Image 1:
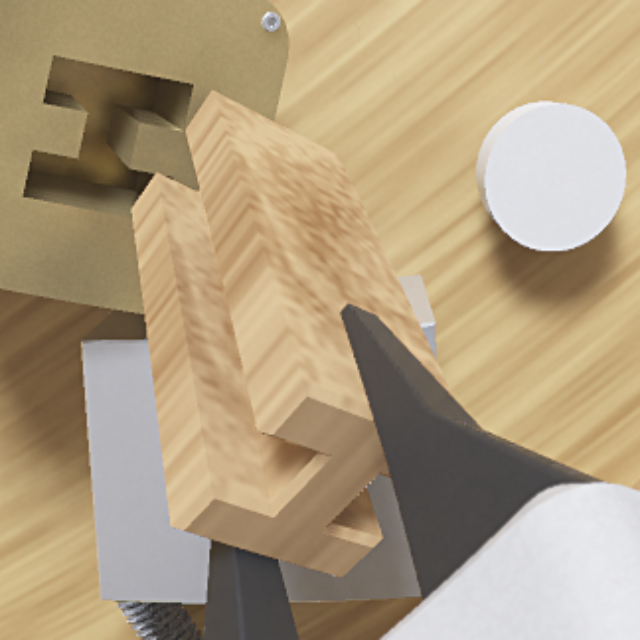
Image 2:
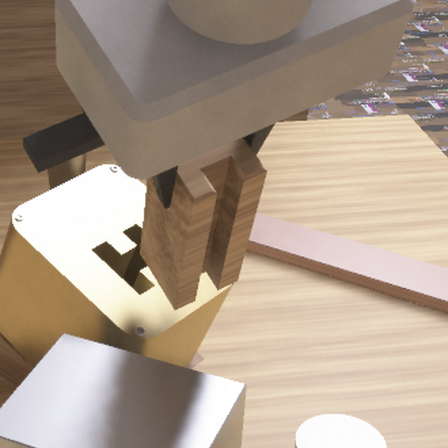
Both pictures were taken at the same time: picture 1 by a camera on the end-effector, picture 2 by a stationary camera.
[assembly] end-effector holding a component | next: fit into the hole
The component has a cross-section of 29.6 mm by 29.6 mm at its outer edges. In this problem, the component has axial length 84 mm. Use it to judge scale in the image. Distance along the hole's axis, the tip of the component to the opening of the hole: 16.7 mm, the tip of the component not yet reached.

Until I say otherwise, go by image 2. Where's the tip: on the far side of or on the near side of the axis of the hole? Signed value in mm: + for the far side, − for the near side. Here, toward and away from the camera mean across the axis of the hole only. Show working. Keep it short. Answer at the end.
Tip at [188, 268], hole at [138, 258]
Gap along the axis ≈ 16.7 mm
Pushed straight in, it lands at [175, 294]
Its miss has a component of 17.1 px to the near side
Scale that way ≈ 1.63 px/mm
Offset = 17.1 / 1.63 = 10.5 mm
=> -10.5
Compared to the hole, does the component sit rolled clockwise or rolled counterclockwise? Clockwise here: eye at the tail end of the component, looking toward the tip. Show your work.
Across its tip, its midline runs from [159, 281] to [216, 255]
Matched to the hole, that would run from [165, 288] to [210, 248]
So it's rolled about 16° clockwise
=> clockwise
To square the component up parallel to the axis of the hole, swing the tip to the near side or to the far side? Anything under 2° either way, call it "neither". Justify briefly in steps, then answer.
Tip at [188, 268]
50 mm back along its center line: [199, 205]
If it were straight, that would be at [230, 182]
The difference has a component of 27.1 px to the near side
At about 1.68 px/mm, that's 27.1 / 1.68 = 16.1 mm
Its tail end leans asin(16.1 / 50) = 19° that way, so its tip points to the far side
=> near side
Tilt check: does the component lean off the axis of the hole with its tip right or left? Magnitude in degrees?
8° right
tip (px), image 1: [233, 179]
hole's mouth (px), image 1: [108, 140]
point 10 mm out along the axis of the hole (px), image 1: [115, 147]
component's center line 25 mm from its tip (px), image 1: [255, 250]
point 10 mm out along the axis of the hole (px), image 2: [145, 242]
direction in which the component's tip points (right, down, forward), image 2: [-0.02, 0.49, 0.87]
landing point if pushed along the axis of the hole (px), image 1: [214, 165]
